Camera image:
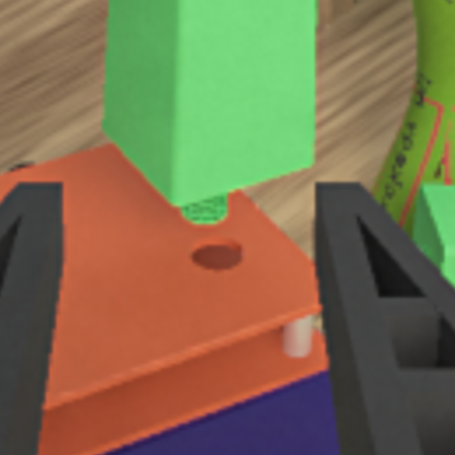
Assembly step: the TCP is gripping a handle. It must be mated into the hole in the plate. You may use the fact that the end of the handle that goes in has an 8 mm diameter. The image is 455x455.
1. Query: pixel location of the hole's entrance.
[217, 253]

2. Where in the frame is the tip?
[204, 211]

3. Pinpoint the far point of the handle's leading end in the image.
[204, 198]

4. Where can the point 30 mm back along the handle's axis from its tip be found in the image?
[209, 54]

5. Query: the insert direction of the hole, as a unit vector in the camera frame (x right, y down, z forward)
[-0.02, 0.80, 0.60]

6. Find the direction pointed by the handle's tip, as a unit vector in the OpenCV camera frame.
[-0.02, 0.80, 0.60]

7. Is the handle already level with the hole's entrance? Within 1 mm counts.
no

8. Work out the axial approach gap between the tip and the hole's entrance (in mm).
7.7 mm

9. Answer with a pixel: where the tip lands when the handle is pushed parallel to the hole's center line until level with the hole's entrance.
[202, 248]

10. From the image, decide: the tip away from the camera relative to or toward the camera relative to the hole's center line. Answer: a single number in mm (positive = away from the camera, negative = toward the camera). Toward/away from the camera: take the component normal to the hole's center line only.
1.2

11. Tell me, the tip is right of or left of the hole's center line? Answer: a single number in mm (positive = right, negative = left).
-2.4

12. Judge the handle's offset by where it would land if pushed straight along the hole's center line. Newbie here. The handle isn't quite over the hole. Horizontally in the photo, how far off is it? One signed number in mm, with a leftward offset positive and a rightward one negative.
+2.4 mm
